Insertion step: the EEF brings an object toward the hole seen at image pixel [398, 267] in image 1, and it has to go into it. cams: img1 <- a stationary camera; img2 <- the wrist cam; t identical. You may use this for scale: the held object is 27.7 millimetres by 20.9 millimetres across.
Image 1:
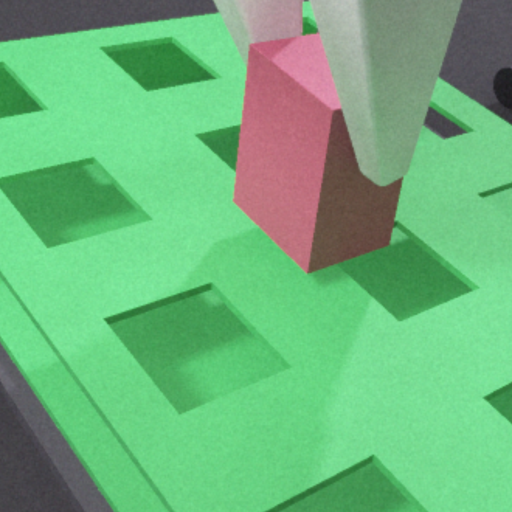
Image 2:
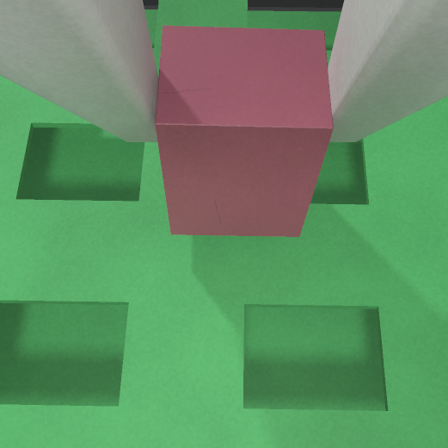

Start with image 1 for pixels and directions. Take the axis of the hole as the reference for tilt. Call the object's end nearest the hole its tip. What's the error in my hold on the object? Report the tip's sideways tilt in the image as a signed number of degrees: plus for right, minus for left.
-2°
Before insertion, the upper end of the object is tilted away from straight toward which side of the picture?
Right
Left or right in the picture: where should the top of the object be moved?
Left
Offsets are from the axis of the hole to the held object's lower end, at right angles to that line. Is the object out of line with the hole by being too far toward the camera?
No
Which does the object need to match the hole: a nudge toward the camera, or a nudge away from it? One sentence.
It needs a nudge toward the camera.
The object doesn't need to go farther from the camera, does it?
No, it doesn't.
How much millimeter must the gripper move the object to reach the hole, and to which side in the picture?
19 mm to the right
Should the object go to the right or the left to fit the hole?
It should go to the right.
